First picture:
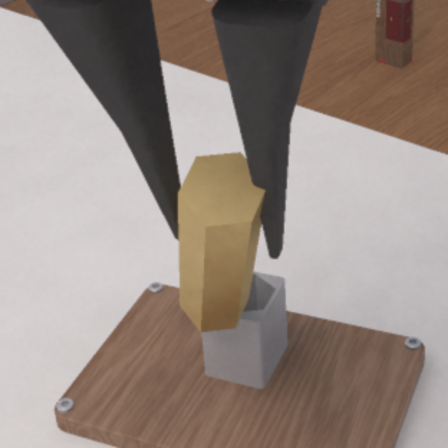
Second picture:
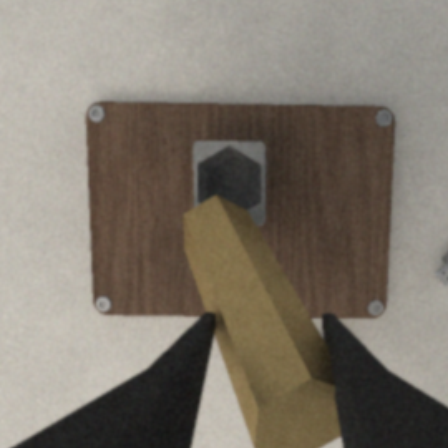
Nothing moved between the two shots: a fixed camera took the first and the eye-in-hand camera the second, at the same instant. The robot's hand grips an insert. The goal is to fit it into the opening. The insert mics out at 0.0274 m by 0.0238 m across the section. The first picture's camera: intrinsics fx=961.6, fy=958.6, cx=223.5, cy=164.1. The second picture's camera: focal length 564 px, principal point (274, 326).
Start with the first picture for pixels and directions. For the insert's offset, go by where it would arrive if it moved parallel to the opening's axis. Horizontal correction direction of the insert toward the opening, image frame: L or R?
R

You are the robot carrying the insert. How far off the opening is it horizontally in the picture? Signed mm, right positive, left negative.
-11.5 mm

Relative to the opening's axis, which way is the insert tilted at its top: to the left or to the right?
right

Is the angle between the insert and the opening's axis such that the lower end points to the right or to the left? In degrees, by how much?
left, 4°

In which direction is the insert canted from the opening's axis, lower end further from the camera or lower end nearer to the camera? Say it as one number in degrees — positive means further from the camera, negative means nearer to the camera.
32

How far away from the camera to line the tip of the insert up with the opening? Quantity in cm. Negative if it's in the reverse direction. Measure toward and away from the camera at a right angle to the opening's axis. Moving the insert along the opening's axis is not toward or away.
1.37

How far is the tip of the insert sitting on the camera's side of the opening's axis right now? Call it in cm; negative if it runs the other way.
1.37
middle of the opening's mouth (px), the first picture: (242, 293)
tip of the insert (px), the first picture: (214, 301)
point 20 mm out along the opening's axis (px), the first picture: (239, 253)
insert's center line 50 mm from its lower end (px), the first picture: (218, 252)
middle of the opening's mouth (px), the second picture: (229, 183)
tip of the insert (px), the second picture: (215, 229)
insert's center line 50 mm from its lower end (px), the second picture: (250, 304)
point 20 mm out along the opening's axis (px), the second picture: (224, 178)
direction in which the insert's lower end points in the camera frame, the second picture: [-0.29, -0.59, 0.76]
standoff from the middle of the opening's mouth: 0.78 cm
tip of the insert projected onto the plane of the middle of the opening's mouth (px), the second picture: (217, 229)
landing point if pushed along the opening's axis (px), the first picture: (215, 316)
